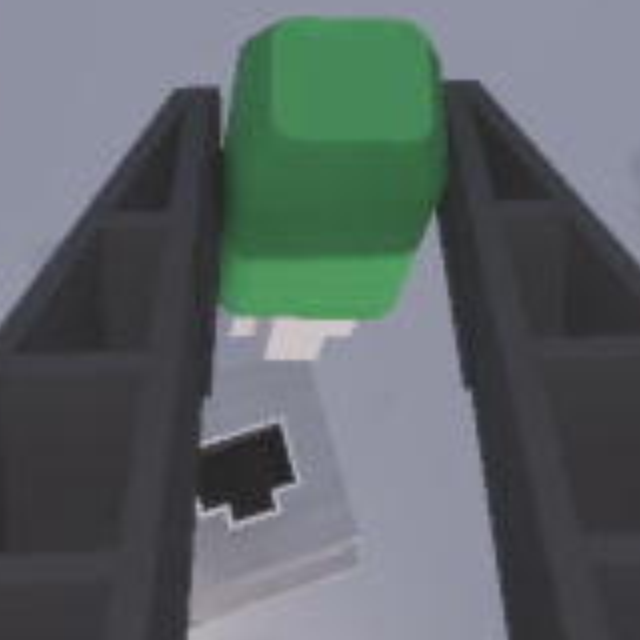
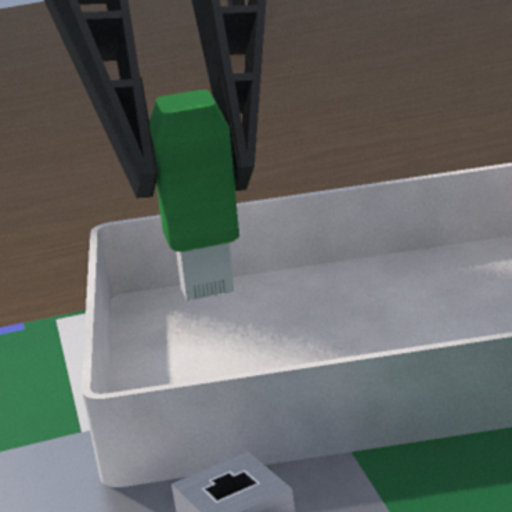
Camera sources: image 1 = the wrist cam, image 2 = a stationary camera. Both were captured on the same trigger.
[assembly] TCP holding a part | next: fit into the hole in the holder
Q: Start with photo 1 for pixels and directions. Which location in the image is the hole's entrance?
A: (242, 466)

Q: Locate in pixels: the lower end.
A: (289, 302)

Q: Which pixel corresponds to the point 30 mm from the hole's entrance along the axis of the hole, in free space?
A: (268, 417)

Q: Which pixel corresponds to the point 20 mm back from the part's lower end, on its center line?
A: (311, 223)

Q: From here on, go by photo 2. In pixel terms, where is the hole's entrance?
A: (230, 486)

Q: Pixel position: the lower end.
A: (207, 290)

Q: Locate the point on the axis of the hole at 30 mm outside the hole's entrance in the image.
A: (215, 388)

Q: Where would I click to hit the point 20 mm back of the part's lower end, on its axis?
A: (198, 216)

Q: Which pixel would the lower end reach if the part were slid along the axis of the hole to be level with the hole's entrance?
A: (239, 495)

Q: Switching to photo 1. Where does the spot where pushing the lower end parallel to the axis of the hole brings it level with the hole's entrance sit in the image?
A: (233, 424)

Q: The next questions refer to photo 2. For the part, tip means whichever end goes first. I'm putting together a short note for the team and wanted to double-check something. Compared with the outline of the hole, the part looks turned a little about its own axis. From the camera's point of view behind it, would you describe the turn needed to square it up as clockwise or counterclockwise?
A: Counterclockwise

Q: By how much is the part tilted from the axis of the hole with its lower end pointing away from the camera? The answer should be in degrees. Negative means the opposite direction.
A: +4.9

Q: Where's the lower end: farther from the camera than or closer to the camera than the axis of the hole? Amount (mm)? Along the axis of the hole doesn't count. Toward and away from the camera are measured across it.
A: 4.6 mm closer

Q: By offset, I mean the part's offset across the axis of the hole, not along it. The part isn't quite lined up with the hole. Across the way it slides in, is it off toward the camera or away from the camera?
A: toward
